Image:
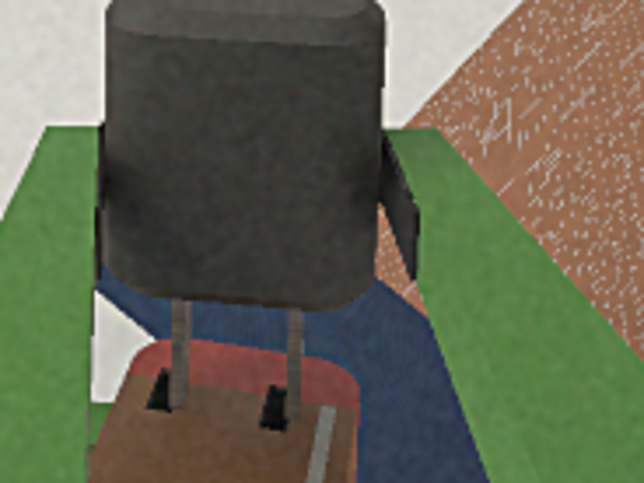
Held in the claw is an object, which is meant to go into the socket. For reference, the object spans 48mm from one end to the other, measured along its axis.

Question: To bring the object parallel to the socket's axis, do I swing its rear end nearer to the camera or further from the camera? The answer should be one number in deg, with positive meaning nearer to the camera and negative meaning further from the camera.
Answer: 1
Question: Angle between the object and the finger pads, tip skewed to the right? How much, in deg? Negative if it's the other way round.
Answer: 0
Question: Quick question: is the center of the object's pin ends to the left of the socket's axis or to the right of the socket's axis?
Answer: Right
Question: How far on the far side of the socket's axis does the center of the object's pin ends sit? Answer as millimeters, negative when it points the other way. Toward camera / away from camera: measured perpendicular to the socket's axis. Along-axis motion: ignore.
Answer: -0.3
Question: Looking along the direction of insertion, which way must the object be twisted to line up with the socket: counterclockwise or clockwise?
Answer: clockwise
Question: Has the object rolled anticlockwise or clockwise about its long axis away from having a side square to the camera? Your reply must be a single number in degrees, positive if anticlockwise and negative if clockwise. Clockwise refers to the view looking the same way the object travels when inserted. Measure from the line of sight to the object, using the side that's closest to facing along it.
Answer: -3
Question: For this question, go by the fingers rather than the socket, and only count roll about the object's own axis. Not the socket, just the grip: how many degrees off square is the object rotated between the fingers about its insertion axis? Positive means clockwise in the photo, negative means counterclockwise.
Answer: 9°
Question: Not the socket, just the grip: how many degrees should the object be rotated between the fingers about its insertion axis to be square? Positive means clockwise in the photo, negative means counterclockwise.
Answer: -9°
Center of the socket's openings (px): (221, 398)
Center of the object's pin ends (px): (236, 399)
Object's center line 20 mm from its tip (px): (239, 235)
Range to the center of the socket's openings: 17.1 cm
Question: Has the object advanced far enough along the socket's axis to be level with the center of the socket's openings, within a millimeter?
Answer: Yes
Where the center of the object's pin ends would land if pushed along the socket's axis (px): (236, 401)
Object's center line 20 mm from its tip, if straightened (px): (239, 236)
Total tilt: 1 degree
